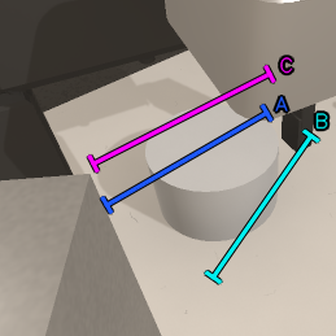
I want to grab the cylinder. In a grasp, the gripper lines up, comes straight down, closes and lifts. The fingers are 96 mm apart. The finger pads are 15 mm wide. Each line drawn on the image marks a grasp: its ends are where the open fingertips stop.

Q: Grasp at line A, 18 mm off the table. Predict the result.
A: It's held firmly, and lifts cleanly.
